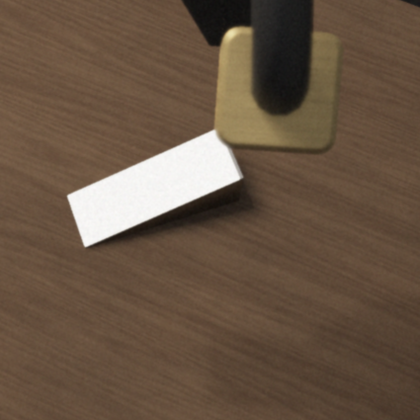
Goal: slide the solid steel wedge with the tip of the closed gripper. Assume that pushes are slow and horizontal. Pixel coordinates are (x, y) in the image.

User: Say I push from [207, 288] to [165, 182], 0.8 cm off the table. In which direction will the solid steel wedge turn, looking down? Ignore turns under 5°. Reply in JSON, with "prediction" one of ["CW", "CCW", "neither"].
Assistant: {"prediction": "CW"}
